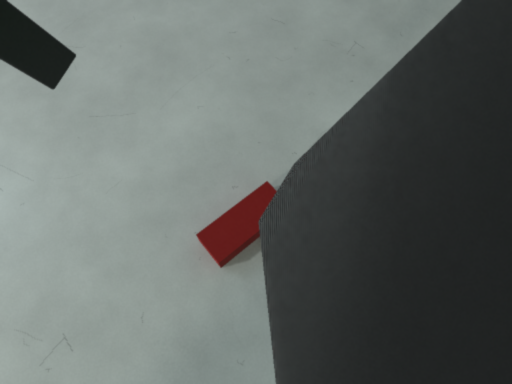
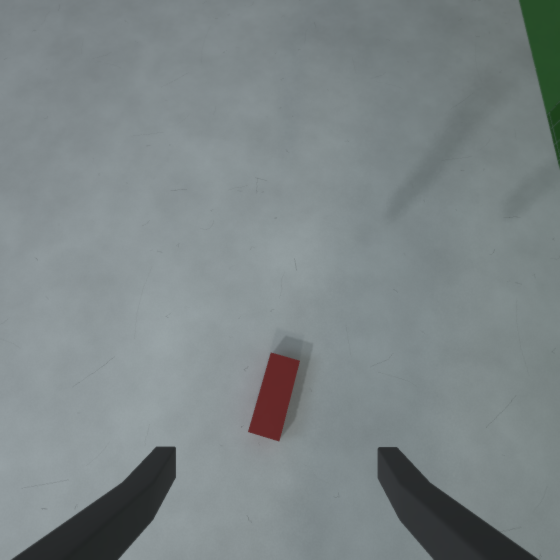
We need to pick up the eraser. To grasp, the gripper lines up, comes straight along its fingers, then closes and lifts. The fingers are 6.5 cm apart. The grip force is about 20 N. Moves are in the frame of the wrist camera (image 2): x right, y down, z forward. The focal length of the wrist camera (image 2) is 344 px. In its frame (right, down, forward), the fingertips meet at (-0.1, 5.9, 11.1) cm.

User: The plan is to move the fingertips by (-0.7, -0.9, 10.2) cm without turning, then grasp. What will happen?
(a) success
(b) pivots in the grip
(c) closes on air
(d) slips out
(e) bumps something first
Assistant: c

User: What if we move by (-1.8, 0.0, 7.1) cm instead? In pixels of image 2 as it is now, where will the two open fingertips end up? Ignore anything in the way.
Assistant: (182, 391) and (305, 392)

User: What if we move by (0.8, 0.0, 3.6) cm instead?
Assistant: (220, 417) and (371, 418)

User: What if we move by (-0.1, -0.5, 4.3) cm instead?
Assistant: (201, 400) and (346, 400)
